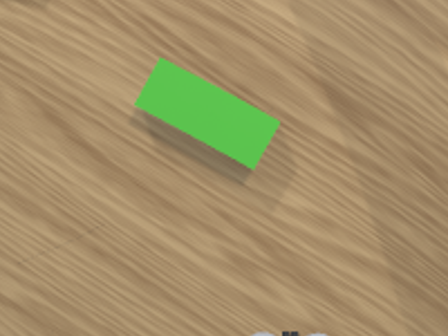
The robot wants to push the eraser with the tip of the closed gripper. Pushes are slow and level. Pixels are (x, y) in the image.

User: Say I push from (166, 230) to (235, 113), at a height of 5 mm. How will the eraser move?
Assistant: It slides, and turns counterclockwise by about 40° (seen from above).
